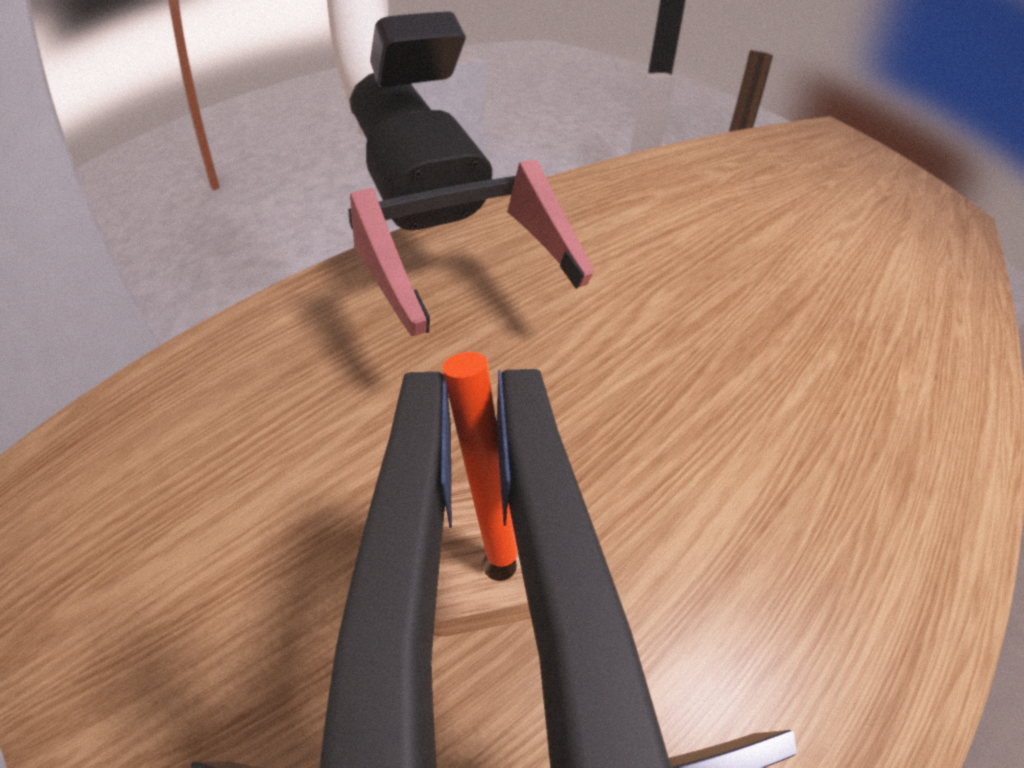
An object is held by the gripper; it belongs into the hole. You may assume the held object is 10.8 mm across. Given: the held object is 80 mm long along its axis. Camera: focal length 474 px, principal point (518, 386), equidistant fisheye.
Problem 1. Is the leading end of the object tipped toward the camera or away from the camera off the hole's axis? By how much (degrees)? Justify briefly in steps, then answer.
Leading end at (501, 553)
50 mm back along its center line: (481, 454)
If it were straight, that would be at (506, 488)
The difference has a component of 34.7 px away from the camera
At about 3.19 px/mm, that's 34.7 / 3.19 = 10.9 mm
Its rear end leans asin(10.9 / 50) = 13° that way, so its leading end points toward the camera
So: 13 degrees toward
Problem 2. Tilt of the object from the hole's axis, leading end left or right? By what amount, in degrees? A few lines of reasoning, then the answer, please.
Leading end at (501, 553)
50 mm back along its center line: (481, 454)
If it were straight, that would be at (506, 488)
The difference has a component of 28.0 px left
At about 3.71 px/mm, that's 28.0 / 3.71 = 7.5 mm
Its rear end leans asin(7.5 / 50) = 9° that way, so its leading end points right
So: 9 degrees right
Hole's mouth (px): (499, 564)
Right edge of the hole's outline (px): (516, 565)
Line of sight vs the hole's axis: 19 degrees
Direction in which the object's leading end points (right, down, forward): [0.09, 0.80, 0.59]
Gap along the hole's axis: 10.7 mm
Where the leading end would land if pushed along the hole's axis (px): (501, 563)
